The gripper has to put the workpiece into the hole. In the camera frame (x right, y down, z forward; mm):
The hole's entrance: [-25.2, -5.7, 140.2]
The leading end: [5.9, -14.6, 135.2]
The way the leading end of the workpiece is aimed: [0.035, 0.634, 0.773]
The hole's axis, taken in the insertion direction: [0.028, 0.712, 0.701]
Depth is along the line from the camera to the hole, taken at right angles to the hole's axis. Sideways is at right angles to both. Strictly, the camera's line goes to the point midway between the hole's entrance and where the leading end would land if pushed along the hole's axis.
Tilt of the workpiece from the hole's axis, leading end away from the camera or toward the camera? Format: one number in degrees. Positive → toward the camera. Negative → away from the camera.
-6.0
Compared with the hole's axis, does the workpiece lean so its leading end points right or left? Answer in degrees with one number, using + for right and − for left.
1.1
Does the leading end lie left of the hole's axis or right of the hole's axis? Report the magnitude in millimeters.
right, 32 mm
